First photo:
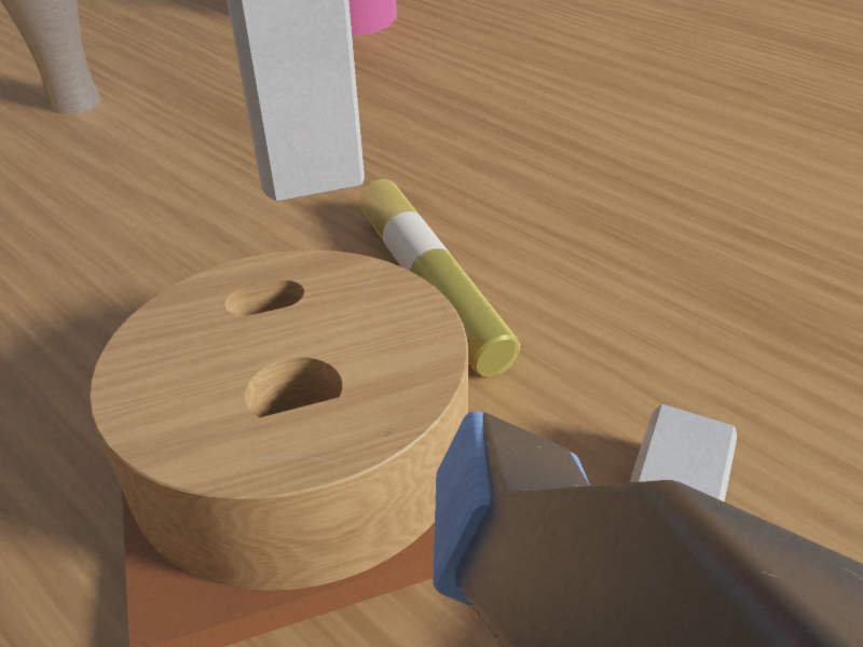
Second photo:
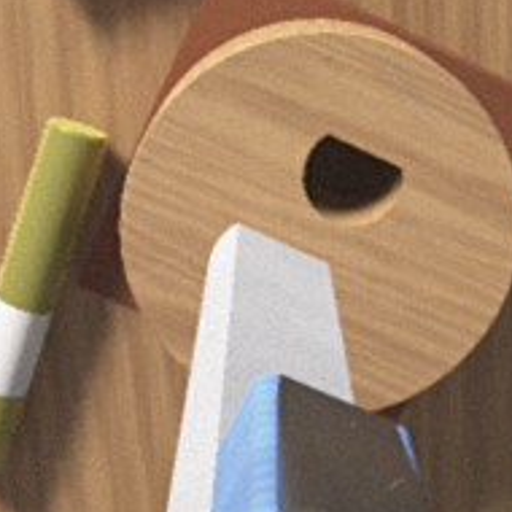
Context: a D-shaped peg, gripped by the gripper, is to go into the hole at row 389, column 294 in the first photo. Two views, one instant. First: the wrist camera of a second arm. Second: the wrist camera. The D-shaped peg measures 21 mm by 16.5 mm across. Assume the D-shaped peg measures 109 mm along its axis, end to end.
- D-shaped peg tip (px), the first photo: (313, 181)
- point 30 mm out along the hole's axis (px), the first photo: (272, 276)
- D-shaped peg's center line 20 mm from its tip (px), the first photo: (300, 85)
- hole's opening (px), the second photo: (353, 176)
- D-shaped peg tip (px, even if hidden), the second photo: (268, 272)
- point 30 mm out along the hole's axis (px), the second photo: (365, 212)
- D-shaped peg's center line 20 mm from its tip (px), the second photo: (268, 311)
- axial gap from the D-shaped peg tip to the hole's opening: 41 mm
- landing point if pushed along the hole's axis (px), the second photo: (268, 213)
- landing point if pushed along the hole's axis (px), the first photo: (334, 336)
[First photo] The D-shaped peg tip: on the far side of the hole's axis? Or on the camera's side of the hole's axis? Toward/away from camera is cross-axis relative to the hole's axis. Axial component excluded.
far side
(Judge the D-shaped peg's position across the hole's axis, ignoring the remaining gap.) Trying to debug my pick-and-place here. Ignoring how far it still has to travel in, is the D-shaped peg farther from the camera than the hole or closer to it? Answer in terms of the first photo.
Farther
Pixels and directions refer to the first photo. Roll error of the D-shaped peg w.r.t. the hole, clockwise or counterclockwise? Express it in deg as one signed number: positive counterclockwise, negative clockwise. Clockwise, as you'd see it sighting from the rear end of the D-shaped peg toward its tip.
0
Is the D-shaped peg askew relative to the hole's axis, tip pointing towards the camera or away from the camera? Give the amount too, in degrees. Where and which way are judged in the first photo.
0°
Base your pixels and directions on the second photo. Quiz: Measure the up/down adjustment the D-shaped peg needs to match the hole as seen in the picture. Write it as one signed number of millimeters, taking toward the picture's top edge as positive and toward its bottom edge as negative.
+8 mm
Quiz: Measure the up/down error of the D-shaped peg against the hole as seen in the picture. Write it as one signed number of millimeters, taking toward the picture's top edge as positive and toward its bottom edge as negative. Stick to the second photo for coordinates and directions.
-8 mm
